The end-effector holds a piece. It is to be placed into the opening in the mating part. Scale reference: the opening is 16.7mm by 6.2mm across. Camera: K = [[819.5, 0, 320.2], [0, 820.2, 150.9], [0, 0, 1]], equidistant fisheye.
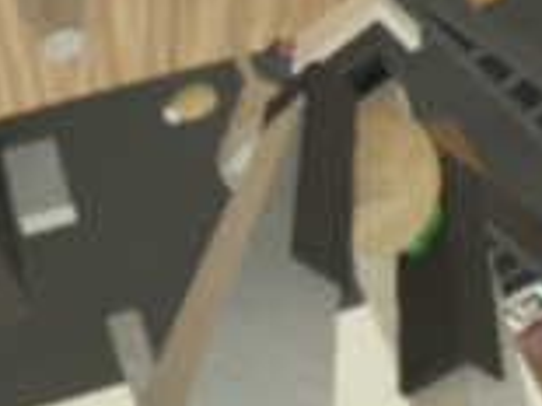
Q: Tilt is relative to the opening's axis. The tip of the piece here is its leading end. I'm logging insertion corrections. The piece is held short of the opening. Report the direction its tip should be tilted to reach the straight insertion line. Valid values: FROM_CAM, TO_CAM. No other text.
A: TO_CAM
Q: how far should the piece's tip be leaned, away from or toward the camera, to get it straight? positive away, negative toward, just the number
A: -3.7°
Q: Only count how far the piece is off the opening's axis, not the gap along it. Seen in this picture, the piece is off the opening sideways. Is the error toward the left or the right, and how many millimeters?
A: Toward the right, 3 mm
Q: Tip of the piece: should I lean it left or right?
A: Right.
